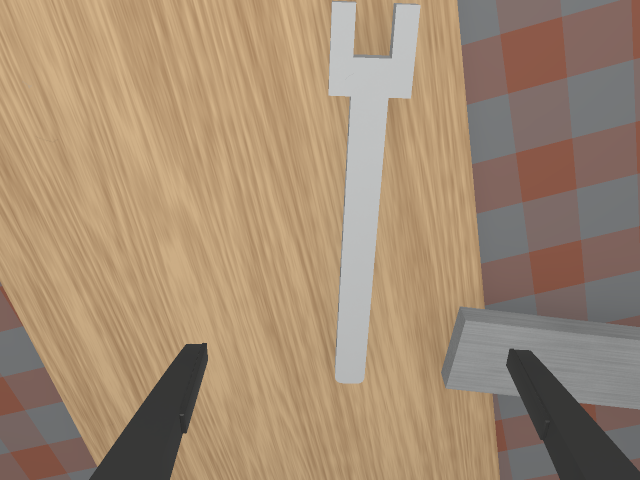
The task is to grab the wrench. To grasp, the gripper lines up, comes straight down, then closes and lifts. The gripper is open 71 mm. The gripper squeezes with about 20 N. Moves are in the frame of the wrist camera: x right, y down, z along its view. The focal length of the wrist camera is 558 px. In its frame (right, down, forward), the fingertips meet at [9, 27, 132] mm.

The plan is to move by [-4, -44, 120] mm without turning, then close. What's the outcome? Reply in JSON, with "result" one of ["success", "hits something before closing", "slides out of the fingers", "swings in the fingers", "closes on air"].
{"result": "success"}

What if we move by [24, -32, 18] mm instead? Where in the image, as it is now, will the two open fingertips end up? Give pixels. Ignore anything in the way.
[311, 218] and [575, 223]

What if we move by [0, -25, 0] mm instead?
[207, 246] and [507, 252]

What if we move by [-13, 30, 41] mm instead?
[192, 420] and [420, 425]

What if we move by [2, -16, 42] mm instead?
[242, 271] and [469, 275]
